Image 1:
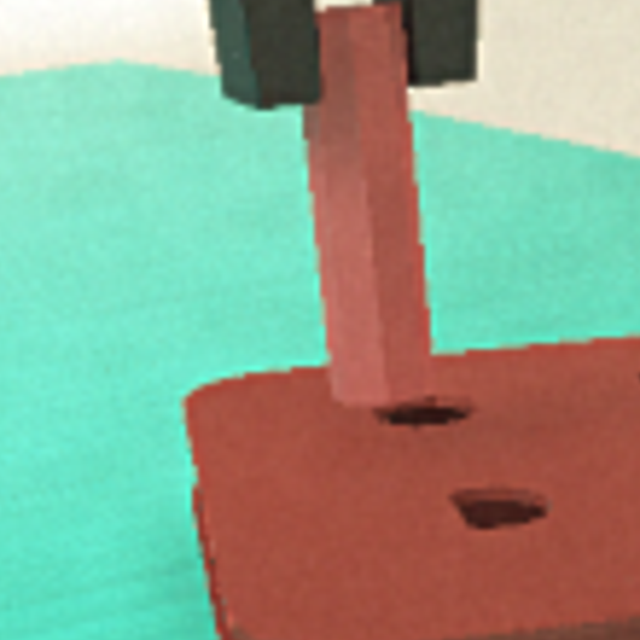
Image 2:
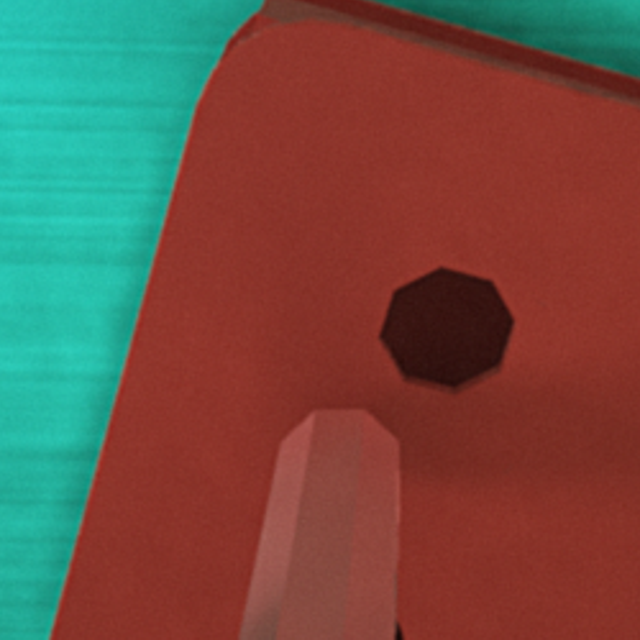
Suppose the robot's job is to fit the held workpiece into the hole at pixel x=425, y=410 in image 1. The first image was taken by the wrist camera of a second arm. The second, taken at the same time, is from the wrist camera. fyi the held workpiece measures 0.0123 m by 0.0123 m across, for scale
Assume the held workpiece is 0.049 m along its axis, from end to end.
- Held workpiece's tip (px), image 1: [384, 391]
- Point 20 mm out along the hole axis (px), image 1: [417, 267]
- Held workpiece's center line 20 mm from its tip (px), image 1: [368, 237]
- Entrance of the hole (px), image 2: [447, 331]
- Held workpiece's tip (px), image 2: [340, 464]
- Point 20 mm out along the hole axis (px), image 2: [456, 425]
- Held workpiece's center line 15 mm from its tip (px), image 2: [330, 546]
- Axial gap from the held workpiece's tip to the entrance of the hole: 7.4 mm
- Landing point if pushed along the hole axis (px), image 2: [343, 428]
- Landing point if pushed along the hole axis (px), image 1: [387, 446]

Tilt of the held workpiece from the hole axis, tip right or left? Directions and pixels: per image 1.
Right

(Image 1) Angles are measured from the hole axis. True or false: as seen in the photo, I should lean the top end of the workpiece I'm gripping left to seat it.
False

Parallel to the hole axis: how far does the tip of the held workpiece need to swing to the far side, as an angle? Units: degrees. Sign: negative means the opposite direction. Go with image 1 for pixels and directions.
1

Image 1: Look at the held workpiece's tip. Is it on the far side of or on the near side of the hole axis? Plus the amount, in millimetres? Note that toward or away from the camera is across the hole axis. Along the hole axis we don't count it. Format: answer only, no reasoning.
15.2 mm to the near side
